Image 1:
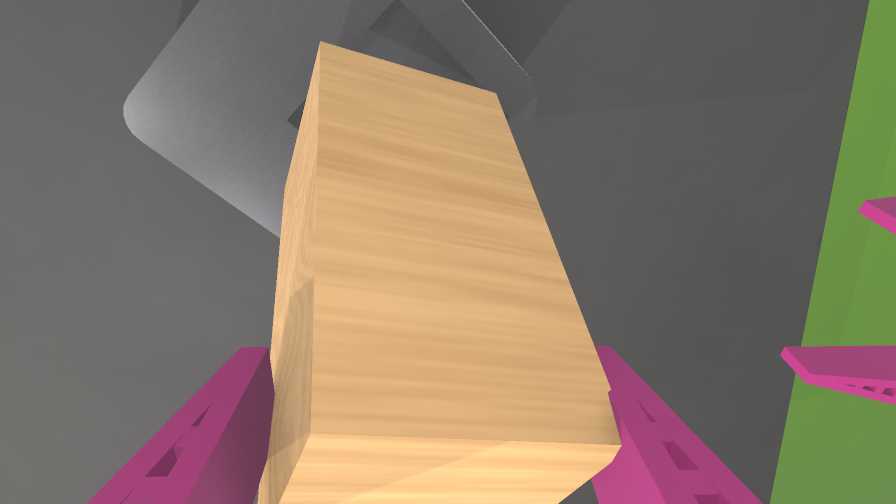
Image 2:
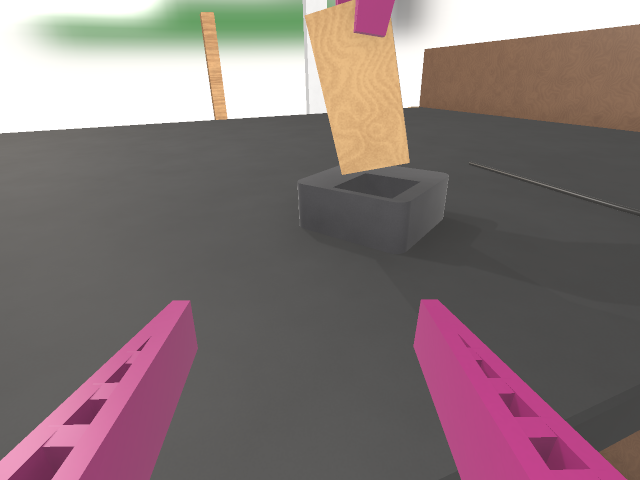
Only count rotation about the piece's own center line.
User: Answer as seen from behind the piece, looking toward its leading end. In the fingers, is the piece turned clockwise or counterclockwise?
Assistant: Clockwise

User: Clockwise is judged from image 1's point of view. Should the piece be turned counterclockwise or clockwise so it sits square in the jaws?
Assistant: Counterclockwise

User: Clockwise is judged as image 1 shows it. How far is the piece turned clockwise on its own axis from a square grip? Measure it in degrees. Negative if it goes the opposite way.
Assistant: 20

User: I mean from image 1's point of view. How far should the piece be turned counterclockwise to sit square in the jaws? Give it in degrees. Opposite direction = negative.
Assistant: 20
